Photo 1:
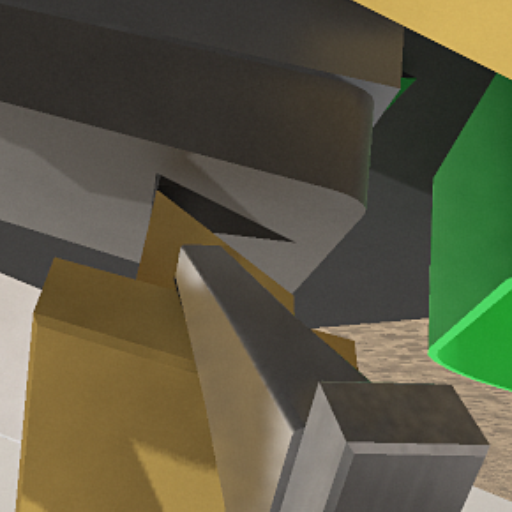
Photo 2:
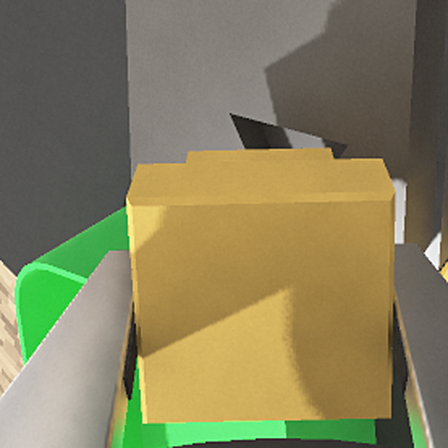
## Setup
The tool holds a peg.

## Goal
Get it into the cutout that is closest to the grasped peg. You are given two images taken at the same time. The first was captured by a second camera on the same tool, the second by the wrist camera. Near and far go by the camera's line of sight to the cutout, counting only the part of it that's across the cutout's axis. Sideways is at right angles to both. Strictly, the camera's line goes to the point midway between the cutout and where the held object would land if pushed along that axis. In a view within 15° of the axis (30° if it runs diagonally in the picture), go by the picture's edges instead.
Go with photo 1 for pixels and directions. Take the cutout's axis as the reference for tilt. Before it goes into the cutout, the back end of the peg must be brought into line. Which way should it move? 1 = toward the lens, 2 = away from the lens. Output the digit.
2
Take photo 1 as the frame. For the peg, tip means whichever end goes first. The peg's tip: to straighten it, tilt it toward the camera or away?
Toward, by 34°.
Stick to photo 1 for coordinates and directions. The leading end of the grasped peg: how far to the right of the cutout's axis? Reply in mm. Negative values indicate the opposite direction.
1
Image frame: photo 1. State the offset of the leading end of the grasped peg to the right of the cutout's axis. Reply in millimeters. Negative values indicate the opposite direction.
1
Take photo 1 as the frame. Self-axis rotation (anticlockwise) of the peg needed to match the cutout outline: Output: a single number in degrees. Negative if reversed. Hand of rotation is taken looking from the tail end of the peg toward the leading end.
-2
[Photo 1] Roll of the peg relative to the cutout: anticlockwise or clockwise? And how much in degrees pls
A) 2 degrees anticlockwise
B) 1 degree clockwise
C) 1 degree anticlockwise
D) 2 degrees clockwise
A
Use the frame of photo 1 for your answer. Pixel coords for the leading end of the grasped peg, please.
(193, 268)
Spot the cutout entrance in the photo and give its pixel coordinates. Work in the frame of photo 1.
(198, 214)
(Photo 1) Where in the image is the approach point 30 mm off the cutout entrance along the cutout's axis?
(167, 373)
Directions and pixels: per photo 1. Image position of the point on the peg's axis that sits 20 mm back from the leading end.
(182, 349)
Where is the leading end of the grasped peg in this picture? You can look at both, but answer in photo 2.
(260, 187)
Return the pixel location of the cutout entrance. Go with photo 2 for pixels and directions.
(284, 165)
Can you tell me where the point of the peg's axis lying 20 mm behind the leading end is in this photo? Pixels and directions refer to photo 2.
(261, 237)
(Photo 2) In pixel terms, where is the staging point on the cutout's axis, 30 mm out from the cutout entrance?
(208, 220)
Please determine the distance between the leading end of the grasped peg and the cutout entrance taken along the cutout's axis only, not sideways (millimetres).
11 mm
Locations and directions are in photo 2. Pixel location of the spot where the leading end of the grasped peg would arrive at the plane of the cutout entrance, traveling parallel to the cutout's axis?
(284, 169)
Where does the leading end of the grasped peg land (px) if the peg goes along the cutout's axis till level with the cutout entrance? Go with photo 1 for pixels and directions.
(204, 216)
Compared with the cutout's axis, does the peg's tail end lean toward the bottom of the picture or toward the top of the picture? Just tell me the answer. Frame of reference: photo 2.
Down
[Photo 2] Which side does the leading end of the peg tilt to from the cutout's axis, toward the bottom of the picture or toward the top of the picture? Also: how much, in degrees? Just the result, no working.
Up, 24 degrees
